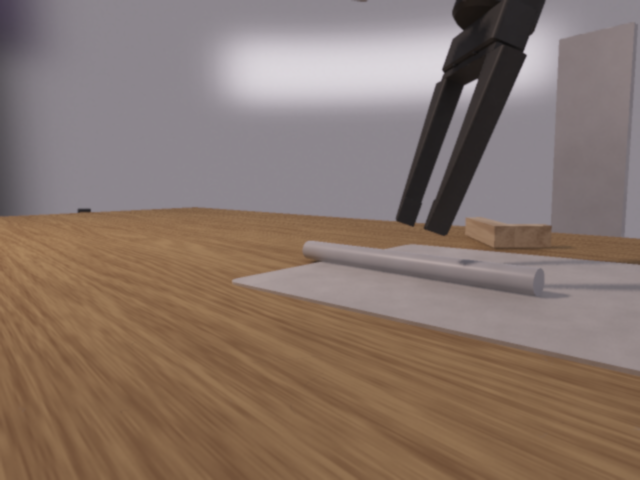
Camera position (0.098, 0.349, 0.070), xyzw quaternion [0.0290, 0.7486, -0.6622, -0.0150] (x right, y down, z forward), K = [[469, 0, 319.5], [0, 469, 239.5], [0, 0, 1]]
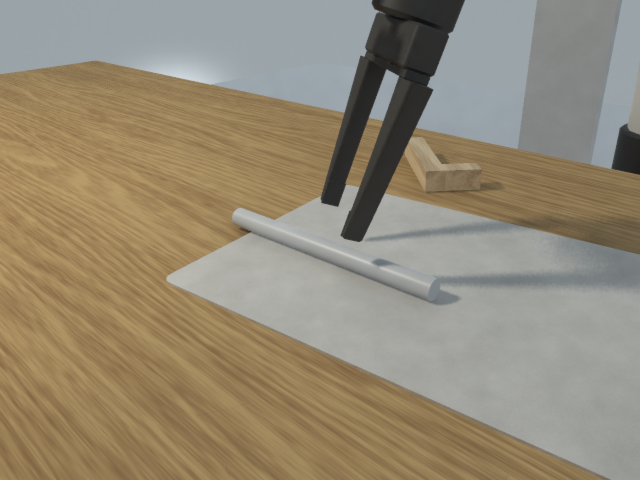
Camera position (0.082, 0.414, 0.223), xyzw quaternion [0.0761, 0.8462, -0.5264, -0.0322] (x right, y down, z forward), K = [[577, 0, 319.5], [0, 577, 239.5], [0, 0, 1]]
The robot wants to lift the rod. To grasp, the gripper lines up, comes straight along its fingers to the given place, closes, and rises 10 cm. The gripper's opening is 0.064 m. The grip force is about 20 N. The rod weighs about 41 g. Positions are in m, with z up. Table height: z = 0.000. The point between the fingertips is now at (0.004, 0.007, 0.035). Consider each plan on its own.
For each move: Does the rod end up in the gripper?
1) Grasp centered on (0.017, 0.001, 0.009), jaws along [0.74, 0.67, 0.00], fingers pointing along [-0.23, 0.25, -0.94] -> Yes.
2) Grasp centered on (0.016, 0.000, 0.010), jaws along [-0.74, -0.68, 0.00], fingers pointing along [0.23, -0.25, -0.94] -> Yes.
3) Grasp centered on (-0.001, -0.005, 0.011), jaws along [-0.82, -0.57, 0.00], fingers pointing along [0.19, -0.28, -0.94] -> Yes.
